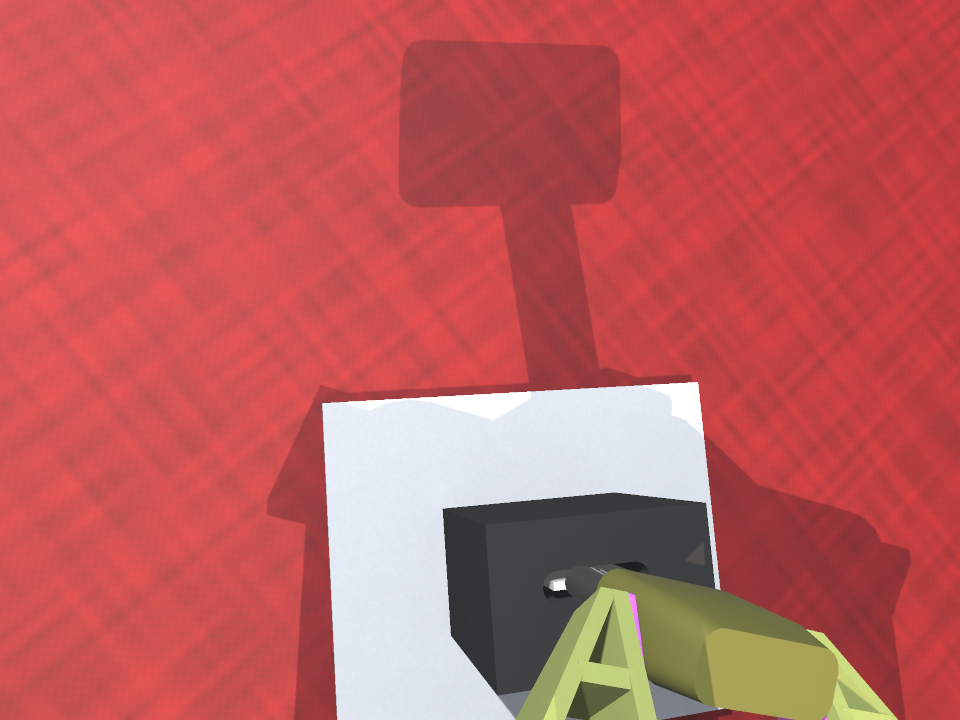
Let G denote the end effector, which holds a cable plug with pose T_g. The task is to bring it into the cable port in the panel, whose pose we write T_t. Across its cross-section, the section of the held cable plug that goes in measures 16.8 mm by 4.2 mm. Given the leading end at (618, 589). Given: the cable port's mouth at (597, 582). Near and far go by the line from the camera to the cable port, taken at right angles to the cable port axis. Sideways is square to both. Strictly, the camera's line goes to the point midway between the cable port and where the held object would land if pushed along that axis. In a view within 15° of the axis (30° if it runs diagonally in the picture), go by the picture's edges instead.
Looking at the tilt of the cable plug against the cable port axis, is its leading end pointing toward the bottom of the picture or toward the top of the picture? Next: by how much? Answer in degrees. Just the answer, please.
Up, 4°
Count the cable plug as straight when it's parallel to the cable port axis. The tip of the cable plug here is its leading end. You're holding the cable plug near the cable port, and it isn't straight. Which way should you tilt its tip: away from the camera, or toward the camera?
away
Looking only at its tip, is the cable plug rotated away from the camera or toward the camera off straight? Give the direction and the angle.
Toward the camera, 6°
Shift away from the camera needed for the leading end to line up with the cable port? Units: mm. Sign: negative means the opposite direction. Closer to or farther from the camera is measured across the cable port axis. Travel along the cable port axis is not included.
1.0
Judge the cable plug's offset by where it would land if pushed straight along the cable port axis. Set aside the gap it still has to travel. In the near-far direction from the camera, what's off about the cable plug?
It's too near the camera.
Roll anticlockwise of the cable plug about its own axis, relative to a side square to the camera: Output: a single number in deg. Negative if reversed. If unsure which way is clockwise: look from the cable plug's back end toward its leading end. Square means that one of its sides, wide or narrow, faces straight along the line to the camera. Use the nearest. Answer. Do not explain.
16
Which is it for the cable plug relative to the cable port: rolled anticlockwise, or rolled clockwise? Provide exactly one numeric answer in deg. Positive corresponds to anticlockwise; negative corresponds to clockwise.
-18
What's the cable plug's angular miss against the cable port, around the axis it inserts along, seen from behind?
18 degrees clockwise
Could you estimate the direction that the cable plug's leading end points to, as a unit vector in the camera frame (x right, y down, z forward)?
[-0.30, 0.03, 0.95]
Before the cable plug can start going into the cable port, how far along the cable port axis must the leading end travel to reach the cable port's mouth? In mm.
9.7 mm
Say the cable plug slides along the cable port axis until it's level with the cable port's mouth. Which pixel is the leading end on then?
(592, 577)
